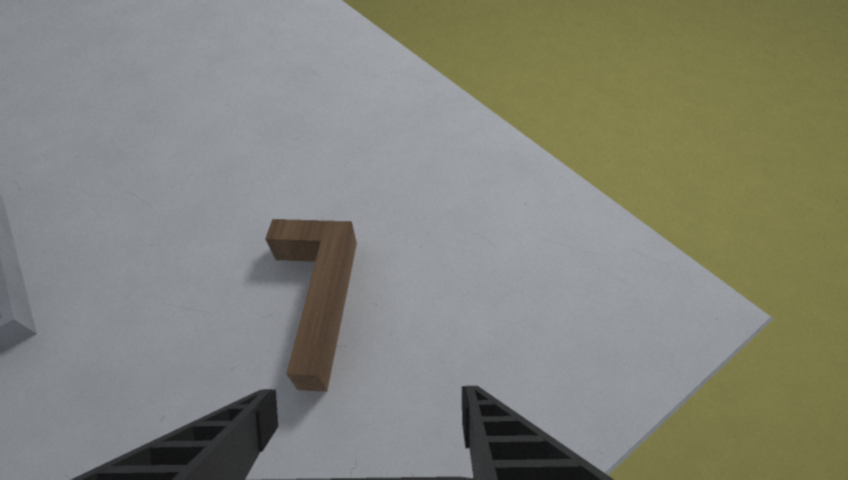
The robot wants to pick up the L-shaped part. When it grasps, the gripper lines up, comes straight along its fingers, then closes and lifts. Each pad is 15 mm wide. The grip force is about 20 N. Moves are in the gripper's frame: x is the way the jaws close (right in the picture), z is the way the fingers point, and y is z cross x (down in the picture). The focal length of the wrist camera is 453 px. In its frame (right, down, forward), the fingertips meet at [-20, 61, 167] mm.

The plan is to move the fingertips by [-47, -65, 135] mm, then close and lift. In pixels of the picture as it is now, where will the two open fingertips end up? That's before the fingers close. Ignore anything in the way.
[269, 214] and [373, 211]

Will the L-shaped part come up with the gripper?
No
